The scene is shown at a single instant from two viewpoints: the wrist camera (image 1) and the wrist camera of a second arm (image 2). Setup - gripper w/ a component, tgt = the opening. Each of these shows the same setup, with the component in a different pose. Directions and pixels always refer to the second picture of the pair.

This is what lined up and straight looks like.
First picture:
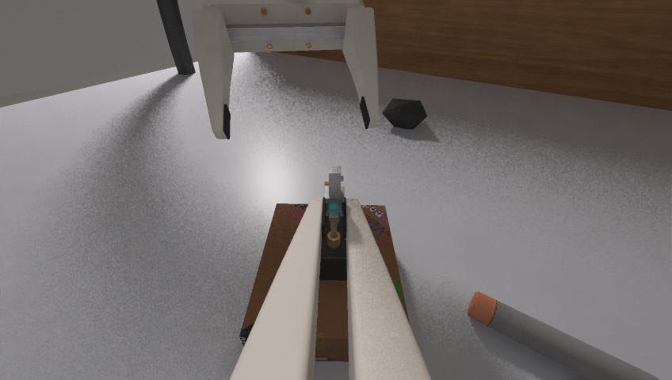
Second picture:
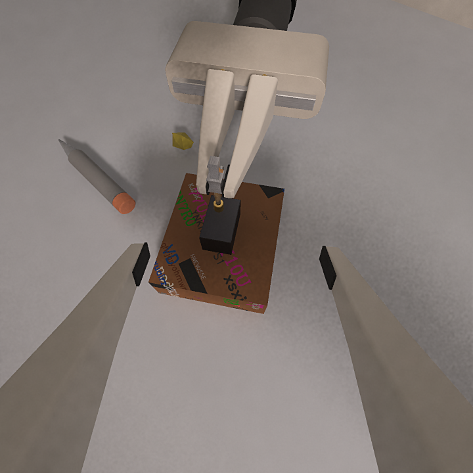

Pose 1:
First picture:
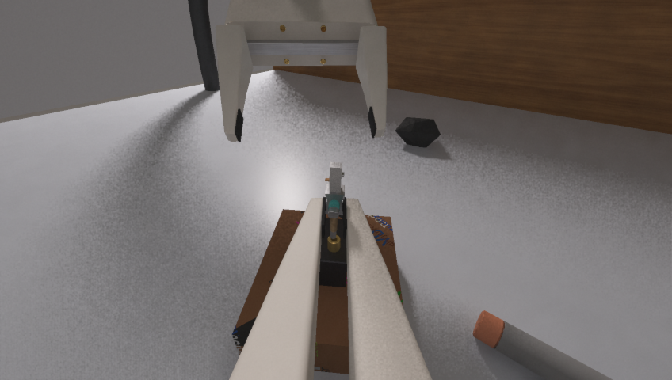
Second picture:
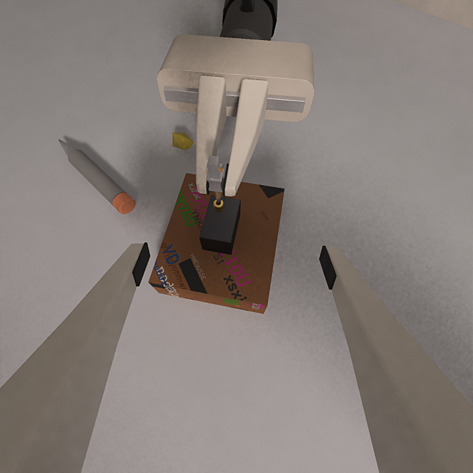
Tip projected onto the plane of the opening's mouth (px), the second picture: (219, 201)
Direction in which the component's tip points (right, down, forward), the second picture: [0.02, 0.39, 0.92]

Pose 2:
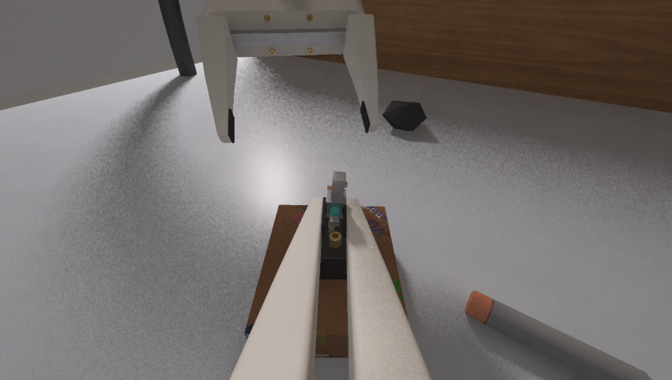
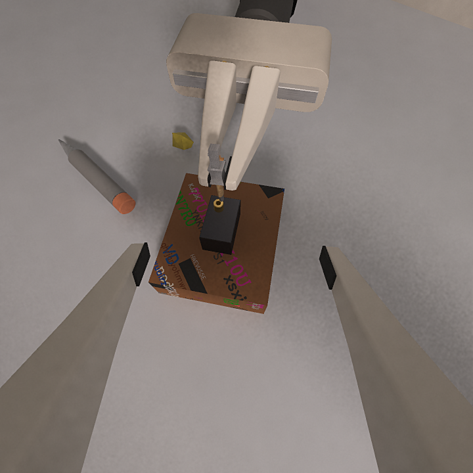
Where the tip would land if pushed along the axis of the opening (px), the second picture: (222, 203)
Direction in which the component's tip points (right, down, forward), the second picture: [0.06, 0.58, 0.82]

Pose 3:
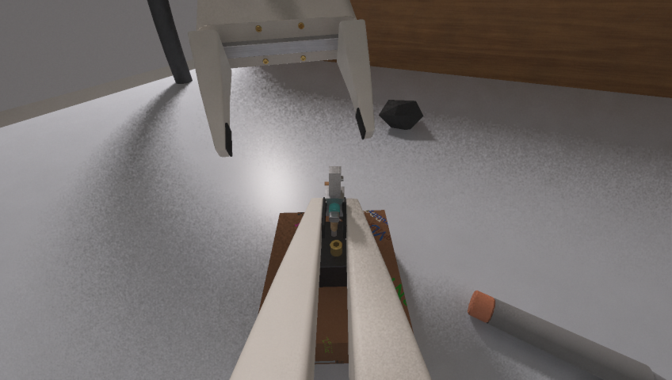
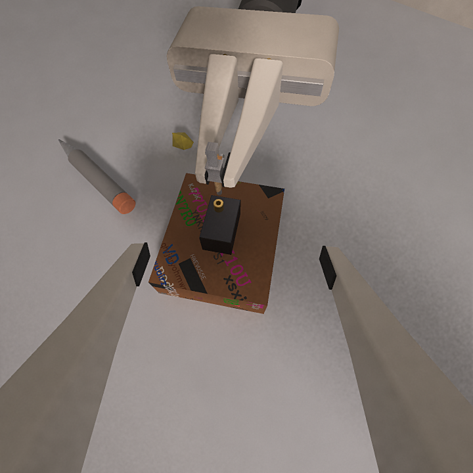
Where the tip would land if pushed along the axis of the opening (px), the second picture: (220, 201)
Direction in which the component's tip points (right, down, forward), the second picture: [0.04, 0.44, 0.90]
